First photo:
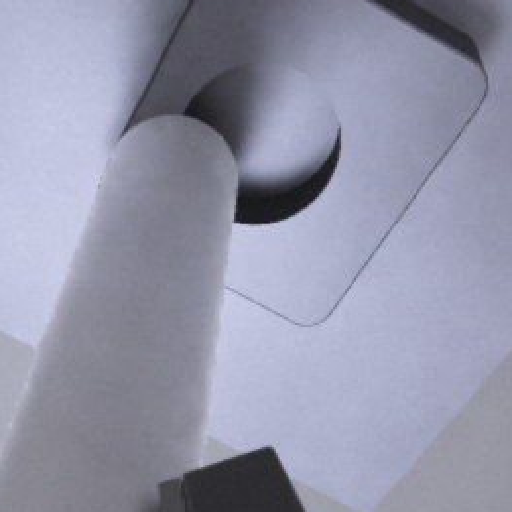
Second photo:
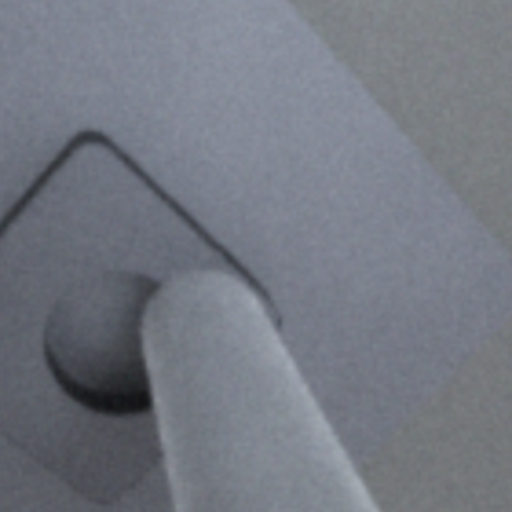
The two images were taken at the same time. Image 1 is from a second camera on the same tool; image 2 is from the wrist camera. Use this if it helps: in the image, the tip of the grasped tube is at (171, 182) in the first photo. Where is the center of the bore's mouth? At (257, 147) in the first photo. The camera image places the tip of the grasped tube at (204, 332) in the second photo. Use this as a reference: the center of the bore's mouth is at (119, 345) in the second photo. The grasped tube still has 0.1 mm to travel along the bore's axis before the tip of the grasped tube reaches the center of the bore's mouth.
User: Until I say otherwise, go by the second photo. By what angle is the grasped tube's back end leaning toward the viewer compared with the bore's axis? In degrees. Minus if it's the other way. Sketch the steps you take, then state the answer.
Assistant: Tip at (204, 332)
50 mm back along its center line: (242, 434)
If it were straight, that would be at (242, 434)
The difference has a component of 0.0 px toward the viewer
At about 6.83 px/mm, that's 0.0 / 6.83 = 0.0 mm
Its back end leans asin(0.0 / 50) = 0° that way
Answer: 0
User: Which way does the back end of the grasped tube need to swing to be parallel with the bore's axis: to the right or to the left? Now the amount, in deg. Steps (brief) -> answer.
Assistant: Tip at (204, 332)
50 mm back along its center line: (242, 434)
If it were straight, that would be at (242, 434)
The difference has a component of 0.0 px to the right
At about 7.29 px/mm, that's 0.0 / 7.29 = 0.0 mm
Its back end leans asin(0.0 / 50) = 0° that way
Answer: 0 deg
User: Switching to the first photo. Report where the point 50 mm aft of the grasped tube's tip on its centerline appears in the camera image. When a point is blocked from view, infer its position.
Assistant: (135, 325)
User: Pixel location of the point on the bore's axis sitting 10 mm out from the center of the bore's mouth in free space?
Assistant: (255, 170)
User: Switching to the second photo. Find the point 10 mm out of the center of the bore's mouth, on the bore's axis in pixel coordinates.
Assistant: (122, 362)
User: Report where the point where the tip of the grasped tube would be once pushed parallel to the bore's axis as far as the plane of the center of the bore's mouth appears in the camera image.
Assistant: (204, 332)
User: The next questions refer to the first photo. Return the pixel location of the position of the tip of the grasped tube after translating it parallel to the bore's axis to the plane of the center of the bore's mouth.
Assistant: (171, 182)
